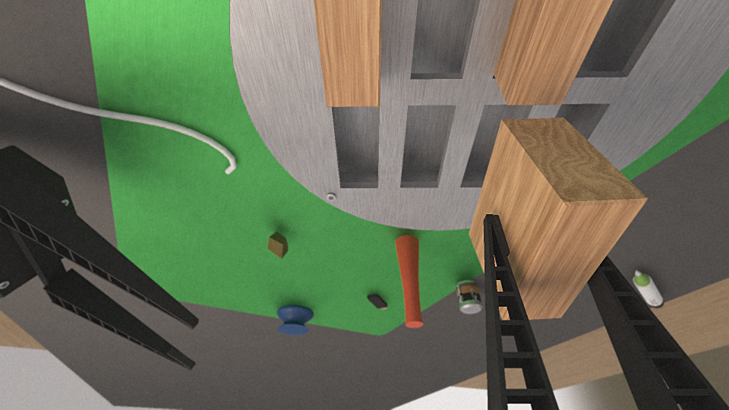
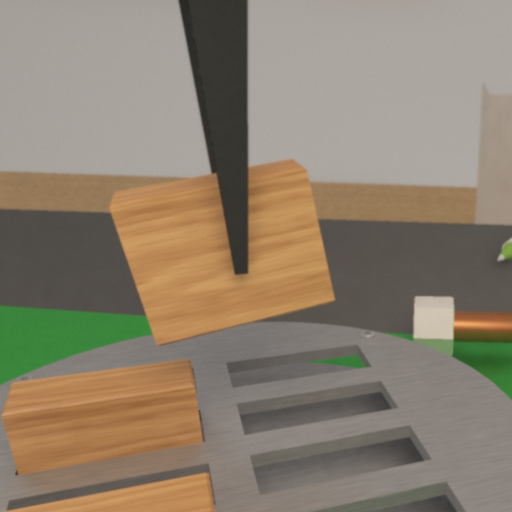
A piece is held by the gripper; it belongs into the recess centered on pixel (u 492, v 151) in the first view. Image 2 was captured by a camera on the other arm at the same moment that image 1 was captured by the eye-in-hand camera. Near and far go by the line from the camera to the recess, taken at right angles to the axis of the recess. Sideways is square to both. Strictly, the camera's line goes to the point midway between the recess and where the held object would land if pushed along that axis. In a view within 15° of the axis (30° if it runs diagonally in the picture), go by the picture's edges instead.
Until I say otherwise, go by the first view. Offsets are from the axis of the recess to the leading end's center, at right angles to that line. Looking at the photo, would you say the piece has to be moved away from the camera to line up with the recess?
Yes
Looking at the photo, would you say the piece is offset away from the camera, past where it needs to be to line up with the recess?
No
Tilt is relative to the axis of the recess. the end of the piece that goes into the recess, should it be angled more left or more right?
right
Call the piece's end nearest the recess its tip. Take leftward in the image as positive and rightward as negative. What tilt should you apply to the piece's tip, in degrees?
-7°
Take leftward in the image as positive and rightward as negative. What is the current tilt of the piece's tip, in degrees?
7°
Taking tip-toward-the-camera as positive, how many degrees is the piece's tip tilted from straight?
-6 degrees
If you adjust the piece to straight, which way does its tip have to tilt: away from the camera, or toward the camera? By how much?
Toward the camera, 6 degrees
